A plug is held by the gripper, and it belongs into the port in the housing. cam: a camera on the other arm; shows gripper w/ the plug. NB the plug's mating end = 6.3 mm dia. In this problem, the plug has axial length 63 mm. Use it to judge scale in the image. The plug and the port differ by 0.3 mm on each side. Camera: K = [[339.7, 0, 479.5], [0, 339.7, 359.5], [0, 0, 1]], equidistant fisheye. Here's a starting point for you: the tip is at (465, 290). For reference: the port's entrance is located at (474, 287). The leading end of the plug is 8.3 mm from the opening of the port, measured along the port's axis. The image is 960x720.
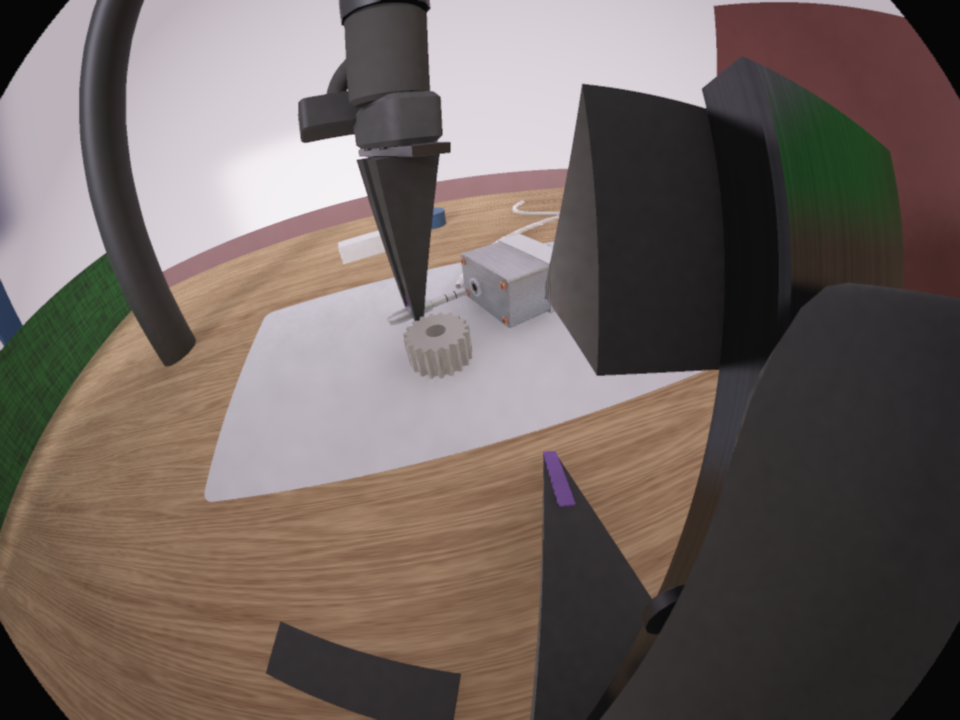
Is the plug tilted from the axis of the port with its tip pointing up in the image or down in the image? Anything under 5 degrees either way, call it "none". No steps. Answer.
none
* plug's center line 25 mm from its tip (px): (436, 302)
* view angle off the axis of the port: 65 degrees
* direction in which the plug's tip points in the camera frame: [0.85, -0.40, 0.35]
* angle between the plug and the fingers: 94 degrees
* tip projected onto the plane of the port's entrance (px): (474, 287)
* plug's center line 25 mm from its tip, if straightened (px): (436, 302)
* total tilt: 0 degrees
